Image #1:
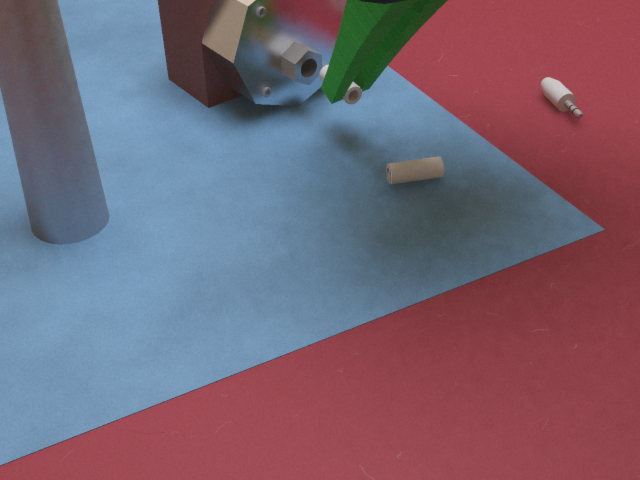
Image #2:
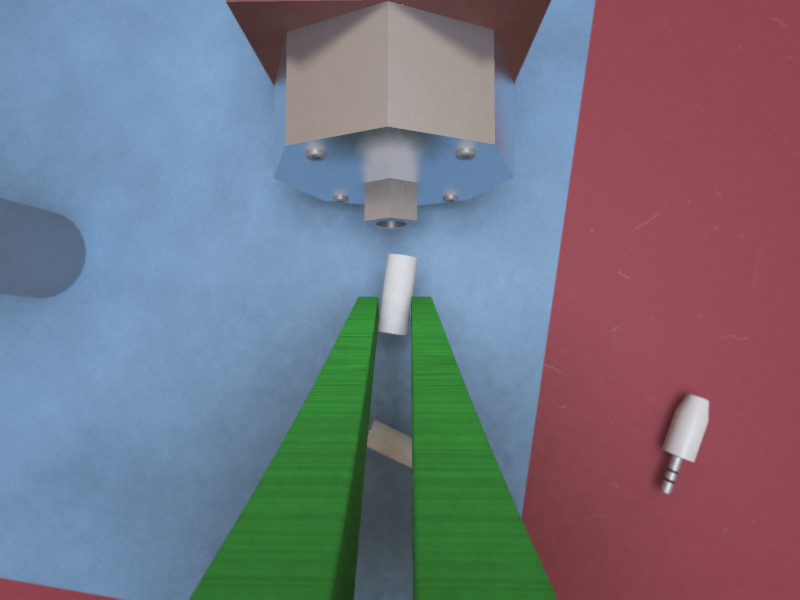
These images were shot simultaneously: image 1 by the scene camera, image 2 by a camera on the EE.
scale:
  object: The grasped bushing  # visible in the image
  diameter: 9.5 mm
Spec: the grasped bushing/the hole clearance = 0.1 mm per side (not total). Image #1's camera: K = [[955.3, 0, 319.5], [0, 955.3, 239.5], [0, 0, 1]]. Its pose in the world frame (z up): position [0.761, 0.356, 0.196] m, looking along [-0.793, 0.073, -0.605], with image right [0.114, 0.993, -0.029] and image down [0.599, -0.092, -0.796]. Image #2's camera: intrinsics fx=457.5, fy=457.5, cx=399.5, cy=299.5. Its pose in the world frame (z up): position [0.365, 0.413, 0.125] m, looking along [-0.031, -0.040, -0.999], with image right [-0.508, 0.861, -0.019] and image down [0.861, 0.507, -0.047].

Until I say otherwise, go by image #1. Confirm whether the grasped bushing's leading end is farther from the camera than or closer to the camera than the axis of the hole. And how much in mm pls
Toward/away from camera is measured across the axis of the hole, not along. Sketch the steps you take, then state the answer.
Image #1: tip at (327, 73), hole at (308, 68)
Image #2: tip at (402, 256), hole at (391, 224)
Let g be the gap along the axis, d the offset away from image #1's camera, and s the offset downward in image #1
s ≈ -2.4 mm
In image #1 it looks 9.2 mm out along the axis: 0.69 g + 0.73 d = 9.2
In image #2 it looks 10.2 mm out along the axis: 0.98 g + 0.13 d + 0.16 s = 10.2
Solving: g = 10.4 mm, d = 2.7 mm
So: 2.7 mm farther
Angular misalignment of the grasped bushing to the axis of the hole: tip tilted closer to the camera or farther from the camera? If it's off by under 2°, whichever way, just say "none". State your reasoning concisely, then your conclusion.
Tip at (327, 73)
20 mm back along its center line: (348, 91)
If it were straight, that would be at (353, 88)
The difference has a component of 2.6 px closer to the camera
At about 1.48 px/mm, that's 2.6 / 1.48 = 1.8 mm
Its tail end leans asin(1.8 / 20) = 5° that way, so its tip points farther from the camera
So: farther
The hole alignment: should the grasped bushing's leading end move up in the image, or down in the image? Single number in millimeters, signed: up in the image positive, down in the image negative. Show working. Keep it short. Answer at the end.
Tip at (327, 73), hole at (308, 68)
Gap along the axis ≈ 10.4 mm
Pushed straight in, it lands at (314, 65)
Its miss has a component of 5.0 px up in the image
Scale that way ≈ 2.07 px/mm
Offset = 5.0 / 2.07 = 2.4 mm
So: -2.4
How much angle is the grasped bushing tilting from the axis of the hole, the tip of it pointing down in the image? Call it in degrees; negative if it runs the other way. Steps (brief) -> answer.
Tip at (327, 73)
20 mm back along its center line: (348, 91)
If it were straight, that would be at (353, 88)
The difference has a component of 4.9 px down in the image
At about 2.16 px/mm, that's 4.9 / 2.16 = 2.3 mm
Its tail end leans asin(2.3 / 20) = 7° that way, so its tip points up in the image
So: -7
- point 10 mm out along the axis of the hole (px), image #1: (321, 75)
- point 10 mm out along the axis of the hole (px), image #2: (391, 255)
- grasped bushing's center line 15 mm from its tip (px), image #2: (396, 303)
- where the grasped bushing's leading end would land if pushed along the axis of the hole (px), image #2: (402, 224)
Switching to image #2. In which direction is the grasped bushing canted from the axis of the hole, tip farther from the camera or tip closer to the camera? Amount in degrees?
2° closer
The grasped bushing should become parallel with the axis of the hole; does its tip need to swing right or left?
left
